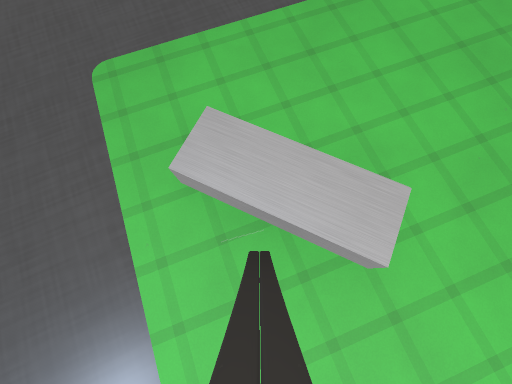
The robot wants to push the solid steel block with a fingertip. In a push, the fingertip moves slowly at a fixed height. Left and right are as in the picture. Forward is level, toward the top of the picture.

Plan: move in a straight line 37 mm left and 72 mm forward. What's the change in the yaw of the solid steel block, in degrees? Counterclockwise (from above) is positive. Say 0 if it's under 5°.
-23
